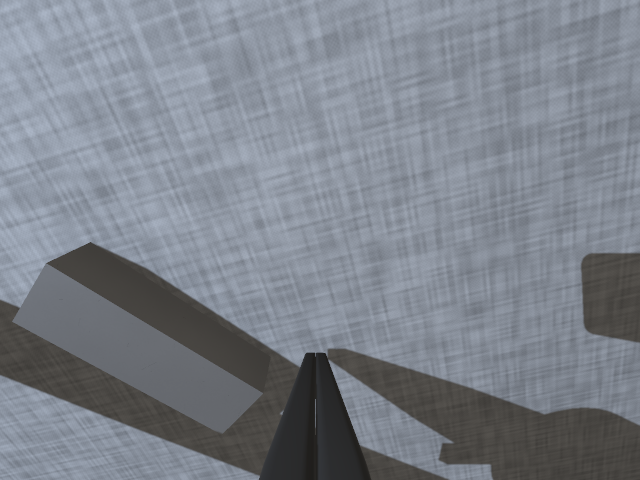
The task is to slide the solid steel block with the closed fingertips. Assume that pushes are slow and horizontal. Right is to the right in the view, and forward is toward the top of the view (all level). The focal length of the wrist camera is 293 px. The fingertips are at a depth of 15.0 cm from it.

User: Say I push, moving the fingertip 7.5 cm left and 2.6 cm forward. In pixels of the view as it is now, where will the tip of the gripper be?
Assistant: (159, 313)

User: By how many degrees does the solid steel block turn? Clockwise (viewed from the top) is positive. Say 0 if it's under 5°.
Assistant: 0
